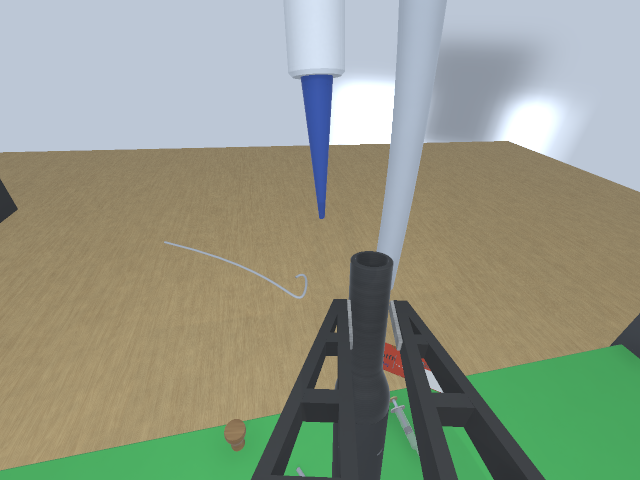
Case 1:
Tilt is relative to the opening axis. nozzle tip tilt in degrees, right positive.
2
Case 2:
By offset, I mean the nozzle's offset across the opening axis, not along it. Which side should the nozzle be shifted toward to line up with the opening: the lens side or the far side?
the lens side
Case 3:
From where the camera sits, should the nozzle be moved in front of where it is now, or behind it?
in front
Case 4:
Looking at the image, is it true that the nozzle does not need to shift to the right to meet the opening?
No
